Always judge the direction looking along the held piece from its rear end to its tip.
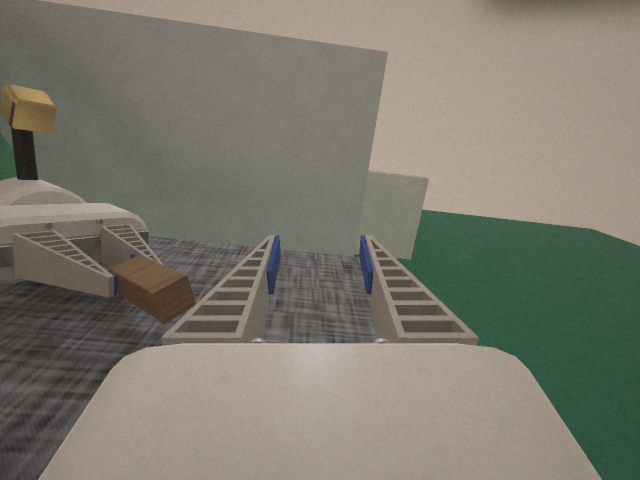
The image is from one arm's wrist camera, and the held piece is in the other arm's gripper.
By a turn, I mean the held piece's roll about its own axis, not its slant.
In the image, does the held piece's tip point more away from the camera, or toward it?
Toward
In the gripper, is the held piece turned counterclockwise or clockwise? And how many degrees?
Clockwise, 17.2°
